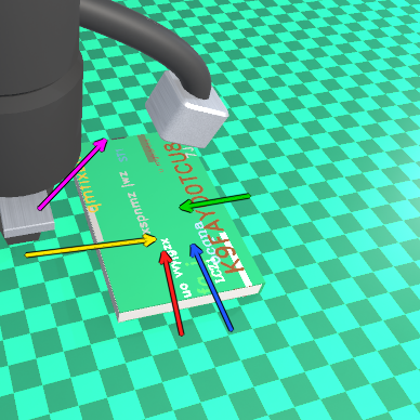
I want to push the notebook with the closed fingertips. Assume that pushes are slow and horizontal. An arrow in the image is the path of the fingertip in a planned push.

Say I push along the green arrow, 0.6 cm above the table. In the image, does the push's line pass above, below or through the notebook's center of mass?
Through it

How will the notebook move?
It slides along with almost no turn.
